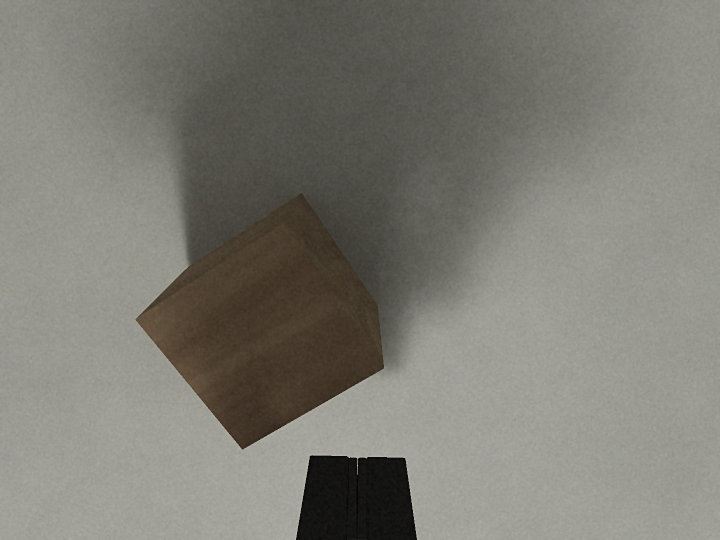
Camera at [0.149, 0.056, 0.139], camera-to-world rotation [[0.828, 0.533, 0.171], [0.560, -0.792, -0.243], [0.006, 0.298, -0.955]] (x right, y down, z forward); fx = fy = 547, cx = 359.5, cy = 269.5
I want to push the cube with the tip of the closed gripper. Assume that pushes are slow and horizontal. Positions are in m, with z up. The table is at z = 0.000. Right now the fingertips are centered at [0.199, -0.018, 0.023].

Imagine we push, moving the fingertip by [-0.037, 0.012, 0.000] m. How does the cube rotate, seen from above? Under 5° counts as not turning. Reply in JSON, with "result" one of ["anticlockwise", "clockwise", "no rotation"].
{"result": "clockwise"}
